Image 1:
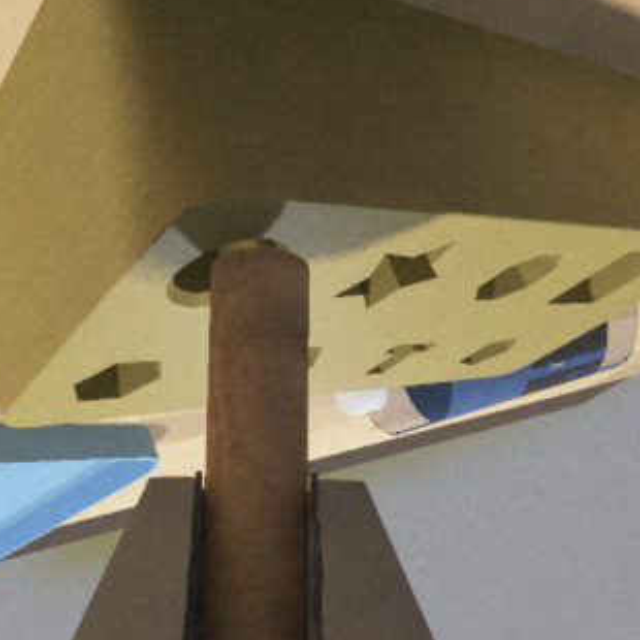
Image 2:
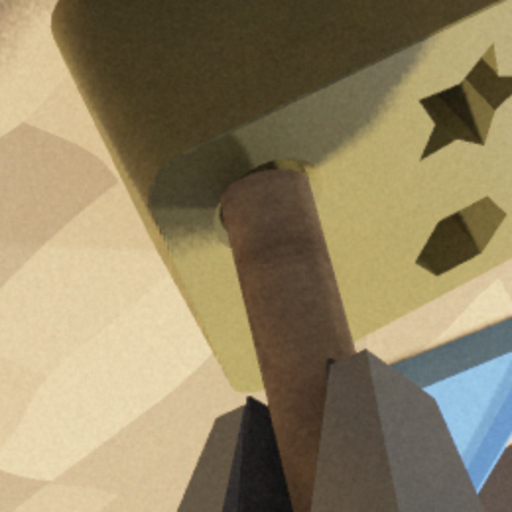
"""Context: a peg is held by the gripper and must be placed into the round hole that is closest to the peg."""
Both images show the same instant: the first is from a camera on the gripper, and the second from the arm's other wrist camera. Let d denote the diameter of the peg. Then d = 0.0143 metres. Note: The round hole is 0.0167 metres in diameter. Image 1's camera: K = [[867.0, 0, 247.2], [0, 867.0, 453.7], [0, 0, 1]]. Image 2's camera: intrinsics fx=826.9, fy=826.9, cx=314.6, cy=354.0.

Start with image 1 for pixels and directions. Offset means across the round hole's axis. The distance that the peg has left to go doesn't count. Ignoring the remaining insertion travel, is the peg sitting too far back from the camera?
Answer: No.
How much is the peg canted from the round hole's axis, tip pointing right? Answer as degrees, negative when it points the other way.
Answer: 20
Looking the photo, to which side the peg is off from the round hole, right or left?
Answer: Right
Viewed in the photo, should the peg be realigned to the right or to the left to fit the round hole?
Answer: Left
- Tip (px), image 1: x=259, y=269
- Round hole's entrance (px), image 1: x=228, y=274
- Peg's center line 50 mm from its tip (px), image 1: x=254, y=621
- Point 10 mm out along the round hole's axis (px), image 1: x=249, y=332
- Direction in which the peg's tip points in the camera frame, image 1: [0.02, -0.98, 0.20]
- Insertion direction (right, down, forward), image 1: [-0.33, -0.92, 0.22]
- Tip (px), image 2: x=265, y=194
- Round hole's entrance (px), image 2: x=269, y=206
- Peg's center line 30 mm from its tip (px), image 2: x=311, y=375
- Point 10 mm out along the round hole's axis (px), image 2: x=296, y=248
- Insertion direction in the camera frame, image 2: [-0.47, -0.75, 0.47]
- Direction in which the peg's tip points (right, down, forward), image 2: [-0.24, -0.93, 0.28]
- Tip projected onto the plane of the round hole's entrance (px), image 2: x=254, y=178
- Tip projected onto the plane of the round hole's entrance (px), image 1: x=251, y=246
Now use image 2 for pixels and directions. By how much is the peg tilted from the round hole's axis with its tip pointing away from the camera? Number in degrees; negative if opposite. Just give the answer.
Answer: -10
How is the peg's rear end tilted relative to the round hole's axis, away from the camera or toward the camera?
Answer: Away
